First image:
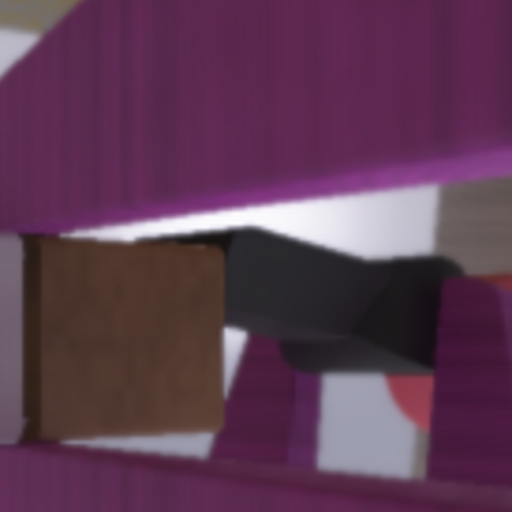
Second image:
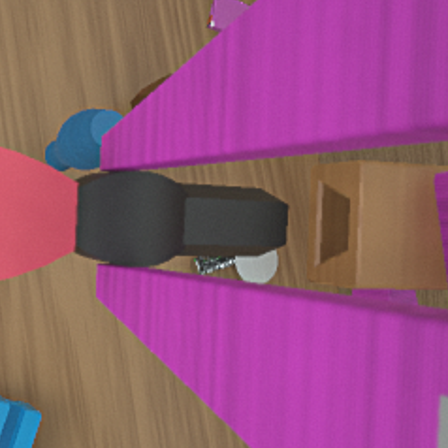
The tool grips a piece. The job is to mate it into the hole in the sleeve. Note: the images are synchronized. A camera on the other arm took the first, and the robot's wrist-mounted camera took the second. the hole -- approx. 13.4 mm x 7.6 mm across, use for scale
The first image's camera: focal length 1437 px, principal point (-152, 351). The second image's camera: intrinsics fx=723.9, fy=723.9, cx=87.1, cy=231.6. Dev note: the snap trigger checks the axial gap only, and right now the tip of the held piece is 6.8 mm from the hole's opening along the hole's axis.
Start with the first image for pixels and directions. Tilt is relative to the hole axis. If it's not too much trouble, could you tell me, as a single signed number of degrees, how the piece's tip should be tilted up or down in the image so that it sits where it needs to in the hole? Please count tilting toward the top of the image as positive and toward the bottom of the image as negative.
-7°

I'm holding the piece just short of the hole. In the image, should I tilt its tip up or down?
Down
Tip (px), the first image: (181, 267)
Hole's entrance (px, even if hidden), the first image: (124, 340)
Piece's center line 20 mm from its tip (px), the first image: (320, 303)
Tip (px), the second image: (276, 223)
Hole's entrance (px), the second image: (332, 224)
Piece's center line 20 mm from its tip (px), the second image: (174, 219)
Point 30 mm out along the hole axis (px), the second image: (163, 218)
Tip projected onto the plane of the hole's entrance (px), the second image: (310, 225)
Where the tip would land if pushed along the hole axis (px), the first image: (127, 264)

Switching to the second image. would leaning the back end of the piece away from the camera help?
yes
